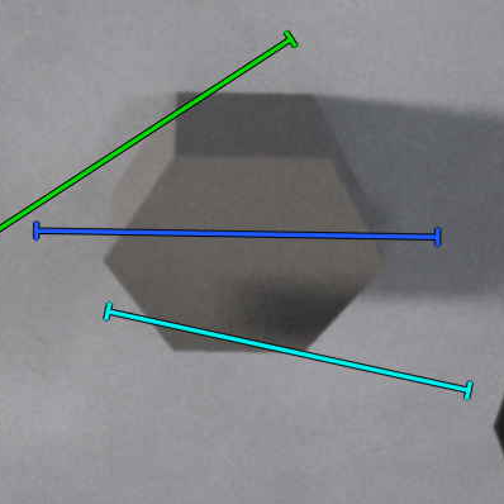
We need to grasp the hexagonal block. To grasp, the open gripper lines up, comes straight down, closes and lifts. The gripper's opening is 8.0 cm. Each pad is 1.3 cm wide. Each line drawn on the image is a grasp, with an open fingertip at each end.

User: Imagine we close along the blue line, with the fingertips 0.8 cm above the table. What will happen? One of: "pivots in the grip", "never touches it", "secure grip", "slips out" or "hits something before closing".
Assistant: secure grip
